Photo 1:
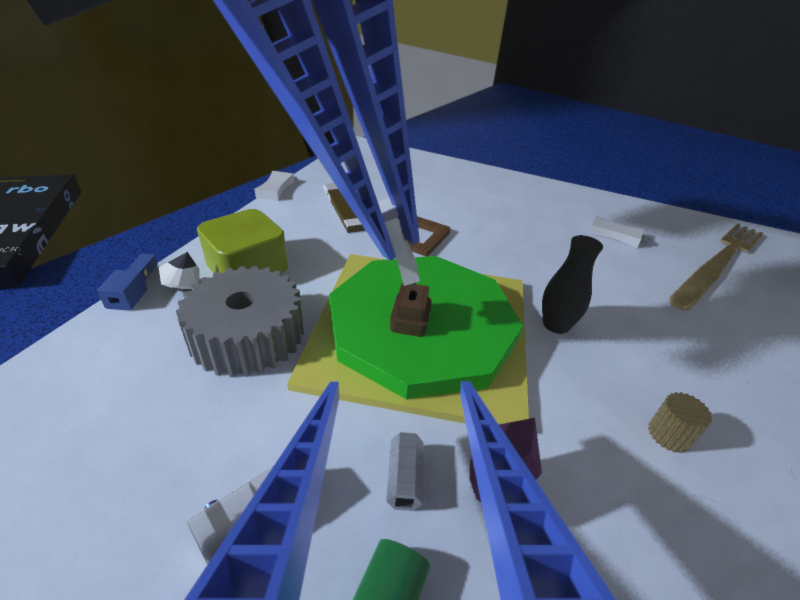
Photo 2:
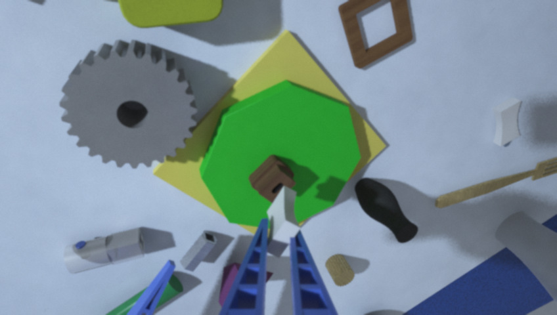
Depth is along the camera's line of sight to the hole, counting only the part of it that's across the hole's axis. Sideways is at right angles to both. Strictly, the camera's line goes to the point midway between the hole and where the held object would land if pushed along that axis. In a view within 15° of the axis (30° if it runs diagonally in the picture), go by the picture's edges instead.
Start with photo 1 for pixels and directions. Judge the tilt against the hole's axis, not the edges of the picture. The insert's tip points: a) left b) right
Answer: b
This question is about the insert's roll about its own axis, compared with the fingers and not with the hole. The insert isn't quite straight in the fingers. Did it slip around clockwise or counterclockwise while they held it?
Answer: It slipped around clockwise, 30.5 degrees.
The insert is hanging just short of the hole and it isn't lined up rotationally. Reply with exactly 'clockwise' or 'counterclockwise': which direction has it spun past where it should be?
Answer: counterclockwise
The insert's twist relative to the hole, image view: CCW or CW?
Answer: CCW
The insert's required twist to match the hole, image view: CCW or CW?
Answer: CW
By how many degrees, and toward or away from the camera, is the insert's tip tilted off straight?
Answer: 4.2 degrees, away from the camera.
